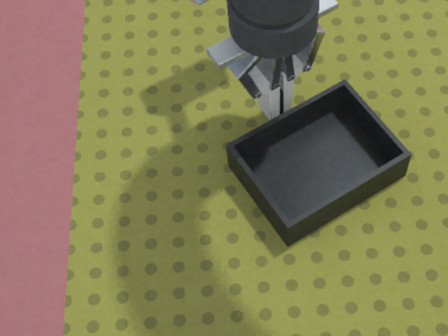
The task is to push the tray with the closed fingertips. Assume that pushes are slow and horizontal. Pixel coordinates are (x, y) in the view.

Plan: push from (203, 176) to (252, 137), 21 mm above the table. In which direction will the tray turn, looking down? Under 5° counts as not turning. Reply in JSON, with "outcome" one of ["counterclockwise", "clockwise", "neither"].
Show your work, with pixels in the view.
In the view, it goes mostly right.
The center of mass is at (317, 163). Projected to the push's height, it's at (317, 156).
The push's line passes above the center of mass.
Pushing right, above the center of mass, turns it clockwise.
Answer: {"outcome": "clockwise"}
